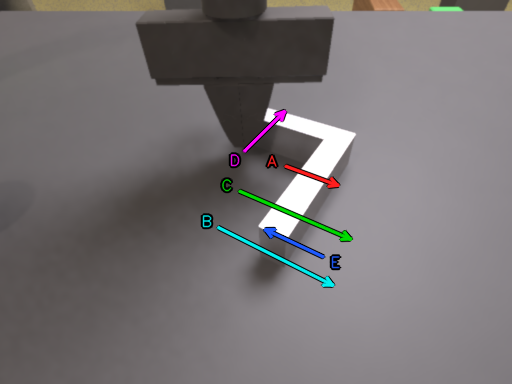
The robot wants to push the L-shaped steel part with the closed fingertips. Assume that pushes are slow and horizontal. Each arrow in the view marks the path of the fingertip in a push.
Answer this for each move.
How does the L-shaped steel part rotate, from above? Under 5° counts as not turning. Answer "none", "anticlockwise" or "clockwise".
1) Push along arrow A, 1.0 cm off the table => none
